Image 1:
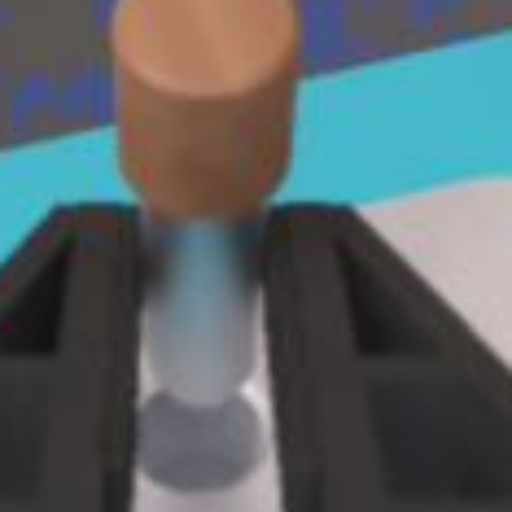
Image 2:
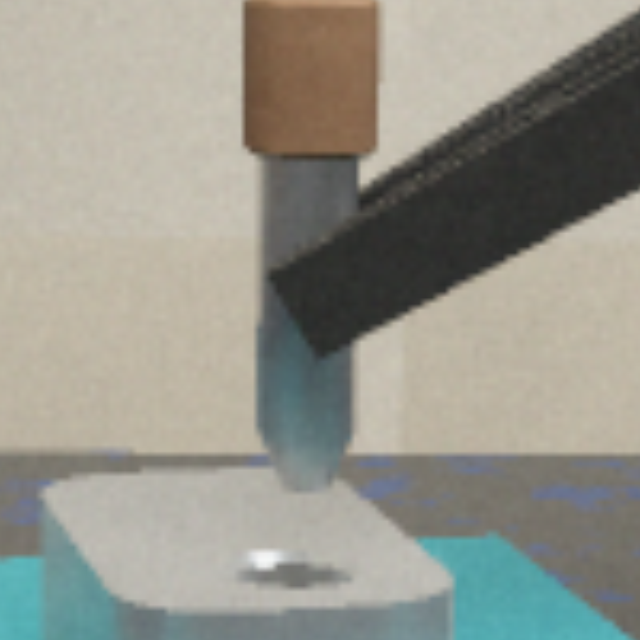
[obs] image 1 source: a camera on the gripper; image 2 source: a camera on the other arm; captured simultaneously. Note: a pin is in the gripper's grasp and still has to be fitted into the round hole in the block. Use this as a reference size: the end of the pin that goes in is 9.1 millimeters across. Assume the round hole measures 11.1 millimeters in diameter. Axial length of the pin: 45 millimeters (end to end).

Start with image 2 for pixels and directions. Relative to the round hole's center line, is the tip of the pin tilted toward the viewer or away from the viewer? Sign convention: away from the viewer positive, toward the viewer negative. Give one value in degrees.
0
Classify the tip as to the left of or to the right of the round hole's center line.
right
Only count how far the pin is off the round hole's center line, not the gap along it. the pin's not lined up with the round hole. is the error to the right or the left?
to the right
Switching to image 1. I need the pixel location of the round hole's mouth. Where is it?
(198, 427)
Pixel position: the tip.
(200, 388)
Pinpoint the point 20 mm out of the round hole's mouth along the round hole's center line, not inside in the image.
(200, 295)
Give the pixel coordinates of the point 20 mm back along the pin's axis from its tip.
(202, 246)
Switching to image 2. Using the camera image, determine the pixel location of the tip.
(304, 487)
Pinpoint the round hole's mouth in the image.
(294, 569)
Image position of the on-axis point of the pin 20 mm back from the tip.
(308, 271)
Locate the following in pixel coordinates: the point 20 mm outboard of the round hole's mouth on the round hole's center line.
(297, 354)
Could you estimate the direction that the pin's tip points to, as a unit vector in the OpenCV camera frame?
[-0.02, 0.99, 0.11]
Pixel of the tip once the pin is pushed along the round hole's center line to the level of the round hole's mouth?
(303, 568)
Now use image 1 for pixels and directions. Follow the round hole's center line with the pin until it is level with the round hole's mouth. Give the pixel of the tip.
(199, 436)
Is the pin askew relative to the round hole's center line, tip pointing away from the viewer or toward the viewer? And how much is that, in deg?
0°
